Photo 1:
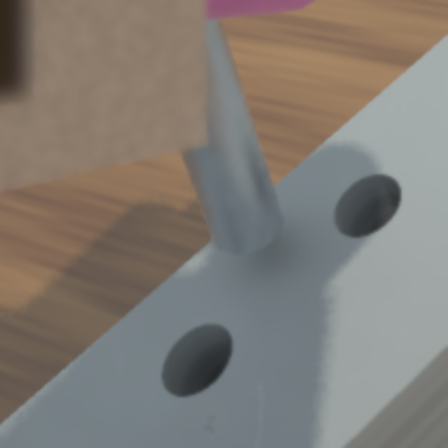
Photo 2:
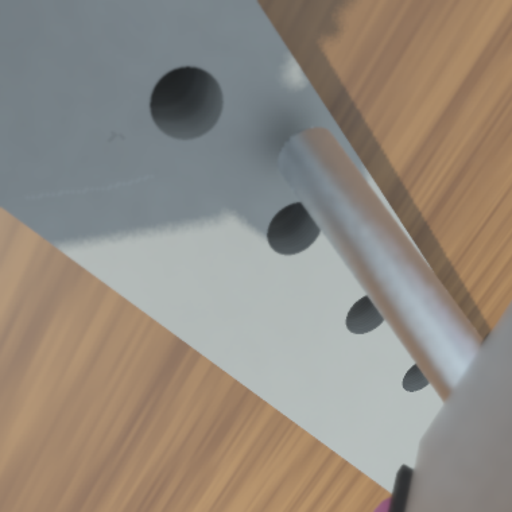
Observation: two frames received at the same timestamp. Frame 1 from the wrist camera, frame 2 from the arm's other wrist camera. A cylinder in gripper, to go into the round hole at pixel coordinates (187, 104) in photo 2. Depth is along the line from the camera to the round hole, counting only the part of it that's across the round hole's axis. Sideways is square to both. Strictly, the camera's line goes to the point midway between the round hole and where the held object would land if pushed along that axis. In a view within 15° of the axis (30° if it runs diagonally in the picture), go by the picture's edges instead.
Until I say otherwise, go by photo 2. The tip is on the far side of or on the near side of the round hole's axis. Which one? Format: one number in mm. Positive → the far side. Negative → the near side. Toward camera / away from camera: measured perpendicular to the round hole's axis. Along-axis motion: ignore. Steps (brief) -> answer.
Photo 2: tip at [302, 148], round hole at [187, 104]
Photo 1: tip at [249, 231], round hole at [197, 359]
Let g be the gap along the axis, d the offset away from photo 2's camera, and s the offset to the right in photo 2
s ≈ 6.0 mm
In photo 2 it looks 10.1 mm out along the axis: 0.57 g + 0.82 d - 0.05 s = 10.1
In photo 1 it looks 4.8 mm out along the axis: 0.7 g - 0.08 d + 0.71 s = 4.8
Solving: g = 2.1 mm, d = 11.3 mm
Answer: 11.3
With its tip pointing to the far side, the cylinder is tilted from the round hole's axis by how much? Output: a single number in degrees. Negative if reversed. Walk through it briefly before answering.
If it were straight, the cylinder would be seen about 41° from end-on
It's seen about 56° from end-on
Its rear end leans 56 - 41 = 15° to the far side, so its tip points to the near side
Answer: -15
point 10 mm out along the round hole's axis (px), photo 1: [139, 307]
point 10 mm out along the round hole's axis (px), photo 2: [232, 159]
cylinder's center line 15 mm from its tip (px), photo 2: [377, 252]
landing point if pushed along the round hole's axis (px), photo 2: [293, 138]
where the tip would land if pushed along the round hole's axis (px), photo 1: [259, 242]
